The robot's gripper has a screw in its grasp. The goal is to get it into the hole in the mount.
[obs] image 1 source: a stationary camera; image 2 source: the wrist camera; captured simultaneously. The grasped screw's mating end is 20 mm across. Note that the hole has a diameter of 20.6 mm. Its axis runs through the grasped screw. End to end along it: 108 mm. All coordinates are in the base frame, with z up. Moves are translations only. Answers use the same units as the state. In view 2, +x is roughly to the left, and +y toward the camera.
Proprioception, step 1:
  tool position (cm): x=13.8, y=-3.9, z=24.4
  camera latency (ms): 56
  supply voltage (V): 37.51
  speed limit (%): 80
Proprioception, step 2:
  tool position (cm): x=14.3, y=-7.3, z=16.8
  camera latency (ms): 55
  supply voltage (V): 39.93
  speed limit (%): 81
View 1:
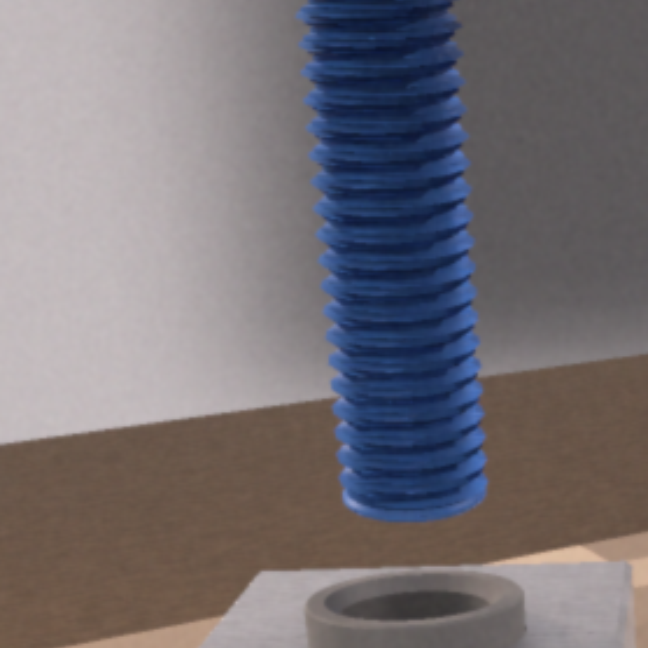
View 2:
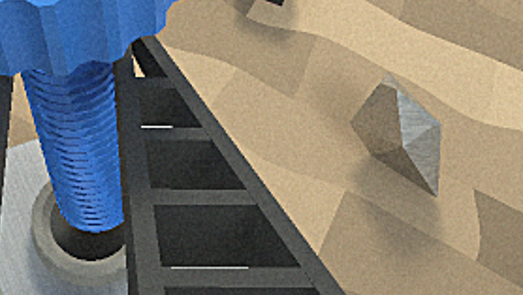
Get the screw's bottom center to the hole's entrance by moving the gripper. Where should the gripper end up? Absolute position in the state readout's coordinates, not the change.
x=14.4, y=-7.4, z=15.5
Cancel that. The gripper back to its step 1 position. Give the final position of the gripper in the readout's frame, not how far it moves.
x=13.8, y=-3.9, z=24.4
